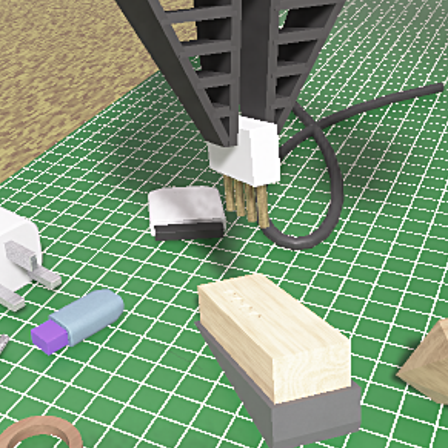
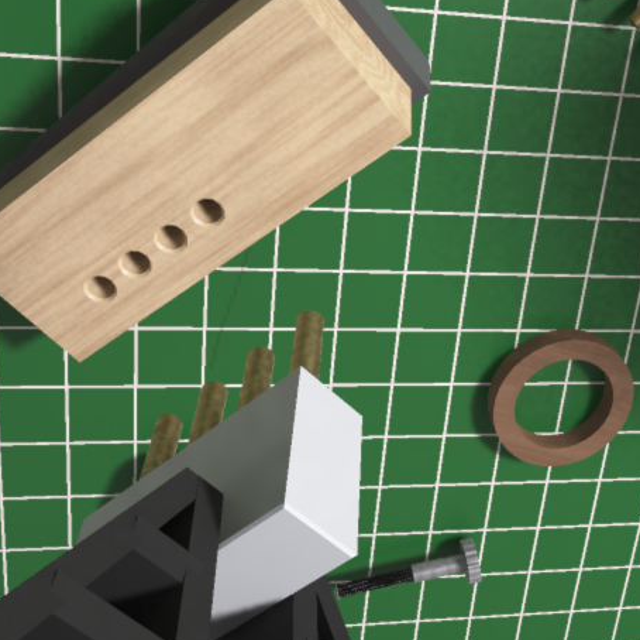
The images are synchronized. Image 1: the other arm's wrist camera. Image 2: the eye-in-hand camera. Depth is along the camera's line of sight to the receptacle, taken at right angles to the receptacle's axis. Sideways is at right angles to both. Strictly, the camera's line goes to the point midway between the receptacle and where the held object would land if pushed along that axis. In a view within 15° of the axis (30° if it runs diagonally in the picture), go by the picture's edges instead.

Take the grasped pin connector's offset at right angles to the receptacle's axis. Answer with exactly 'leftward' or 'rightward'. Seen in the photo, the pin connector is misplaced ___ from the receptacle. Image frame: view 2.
rightward
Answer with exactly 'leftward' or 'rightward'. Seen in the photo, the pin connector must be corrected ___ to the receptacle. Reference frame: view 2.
leftward
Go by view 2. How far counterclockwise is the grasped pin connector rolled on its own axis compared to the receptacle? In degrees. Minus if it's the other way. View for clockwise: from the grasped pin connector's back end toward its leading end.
4
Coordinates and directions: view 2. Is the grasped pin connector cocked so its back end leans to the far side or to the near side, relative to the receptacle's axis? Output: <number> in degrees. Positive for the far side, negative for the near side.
1
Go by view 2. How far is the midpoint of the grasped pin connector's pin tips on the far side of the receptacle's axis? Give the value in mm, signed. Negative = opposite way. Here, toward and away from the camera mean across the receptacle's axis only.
-16
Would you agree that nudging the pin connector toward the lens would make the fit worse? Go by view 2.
Yes
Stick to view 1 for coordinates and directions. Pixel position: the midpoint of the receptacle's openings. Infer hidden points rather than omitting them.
(241, 303)
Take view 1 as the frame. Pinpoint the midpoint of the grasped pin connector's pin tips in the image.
(246, 217)
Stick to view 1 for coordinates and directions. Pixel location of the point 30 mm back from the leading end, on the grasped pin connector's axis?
(239, 130)
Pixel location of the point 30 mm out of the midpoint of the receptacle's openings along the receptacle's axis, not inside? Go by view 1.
(236, 230)
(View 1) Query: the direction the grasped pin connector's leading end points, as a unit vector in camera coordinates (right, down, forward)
[0.15, 0.92, 0.35]
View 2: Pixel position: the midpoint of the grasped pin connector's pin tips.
(237, 374)
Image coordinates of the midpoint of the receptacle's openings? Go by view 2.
(152, 251)
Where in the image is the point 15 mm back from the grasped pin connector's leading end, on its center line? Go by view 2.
(218, 467)
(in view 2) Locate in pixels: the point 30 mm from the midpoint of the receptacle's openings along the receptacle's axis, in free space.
(102, 372)
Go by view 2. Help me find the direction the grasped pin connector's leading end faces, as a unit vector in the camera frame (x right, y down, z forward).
[-0.02, -0.54, 0.84]
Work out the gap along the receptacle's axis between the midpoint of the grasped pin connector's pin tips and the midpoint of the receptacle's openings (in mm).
42 mm
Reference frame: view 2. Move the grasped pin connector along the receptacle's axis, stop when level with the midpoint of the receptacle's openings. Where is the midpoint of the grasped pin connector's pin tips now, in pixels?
(277, 199)
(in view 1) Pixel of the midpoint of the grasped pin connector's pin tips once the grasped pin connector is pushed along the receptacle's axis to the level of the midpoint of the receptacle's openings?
(253, 328)
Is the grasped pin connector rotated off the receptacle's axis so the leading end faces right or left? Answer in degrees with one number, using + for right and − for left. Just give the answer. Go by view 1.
1
